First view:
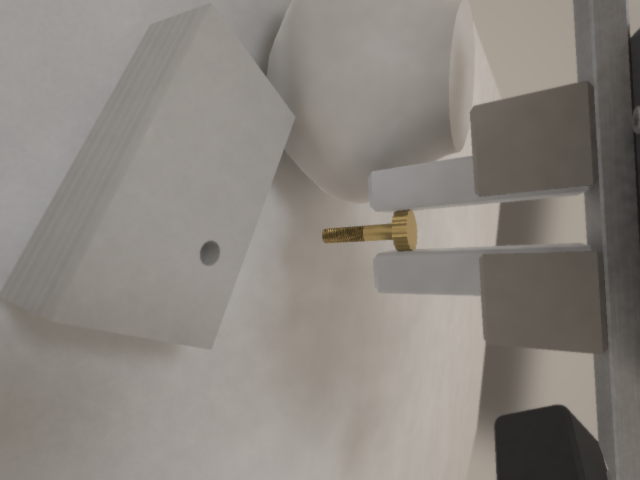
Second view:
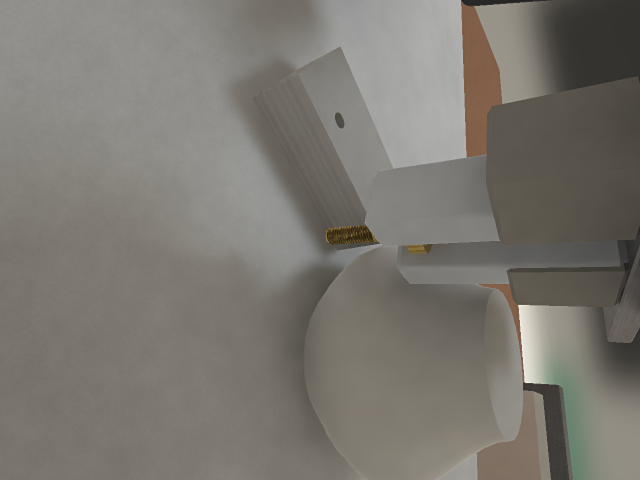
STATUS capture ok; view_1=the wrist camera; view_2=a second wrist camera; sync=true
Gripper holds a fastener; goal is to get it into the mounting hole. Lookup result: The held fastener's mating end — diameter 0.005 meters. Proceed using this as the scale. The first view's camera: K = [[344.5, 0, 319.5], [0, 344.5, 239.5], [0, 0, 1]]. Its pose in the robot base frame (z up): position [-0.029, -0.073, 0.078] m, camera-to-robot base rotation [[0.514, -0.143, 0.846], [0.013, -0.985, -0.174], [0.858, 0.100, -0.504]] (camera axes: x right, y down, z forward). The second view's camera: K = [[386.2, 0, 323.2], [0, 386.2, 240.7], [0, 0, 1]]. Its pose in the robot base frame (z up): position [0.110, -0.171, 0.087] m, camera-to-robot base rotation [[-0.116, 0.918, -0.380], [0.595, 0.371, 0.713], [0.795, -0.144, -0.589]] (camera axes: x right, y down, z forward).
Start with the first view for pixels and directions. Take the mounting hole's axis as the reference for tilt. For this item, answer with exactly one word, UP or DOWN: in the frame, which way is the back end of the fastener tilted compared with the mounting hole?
UP

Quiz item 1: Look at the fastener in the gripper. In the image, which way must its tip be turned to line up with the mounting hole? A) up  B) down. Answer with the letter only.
A

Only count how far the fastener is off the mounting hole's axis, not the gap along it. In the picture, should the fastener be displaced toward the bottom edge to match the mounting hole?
Yes

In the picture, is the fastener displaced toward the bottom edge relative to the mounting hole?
No

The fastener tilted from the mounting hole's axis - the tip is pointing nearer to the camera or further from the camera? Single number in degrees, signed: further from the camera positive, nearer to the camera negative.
0

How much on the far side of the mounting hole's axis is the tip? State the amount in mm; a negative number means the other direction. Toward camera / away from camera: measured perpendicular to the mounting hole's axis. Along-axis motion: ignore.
43.8

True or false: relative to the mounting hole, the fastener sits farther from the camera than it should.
True

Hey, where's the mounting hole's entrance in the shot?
(210, 253)

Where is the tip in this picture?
(325, 236)

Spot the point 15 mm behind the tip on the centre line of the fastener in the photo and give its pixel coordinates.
(368, 233)

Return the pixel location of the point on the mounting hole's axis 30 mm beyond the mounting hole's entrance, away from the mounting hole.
(330, 274)

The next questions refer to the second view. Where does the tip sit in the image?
(329, 236)

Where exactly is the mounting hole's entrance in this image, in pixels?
(339, 120)

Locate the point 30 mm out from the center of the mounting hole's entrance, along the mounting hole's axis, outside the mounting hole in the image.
(423, 87)

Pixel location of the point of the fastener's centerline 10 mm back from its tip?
(361, 234)

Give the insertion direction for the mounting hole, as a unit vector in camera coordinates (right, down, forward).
[-0.80, 0.14, 0.59]

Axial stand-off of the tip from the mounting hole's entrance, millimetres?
3.1 mm

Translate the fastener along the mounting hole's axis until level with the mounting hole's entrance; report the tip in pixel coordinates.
(320, 237)

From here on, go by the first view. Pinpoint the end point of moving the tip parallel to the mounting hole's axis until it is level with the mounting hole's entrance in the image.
(316, 235)

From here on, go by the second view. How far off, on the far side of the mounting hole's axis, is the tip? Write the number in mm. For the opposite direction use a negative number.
-29.7
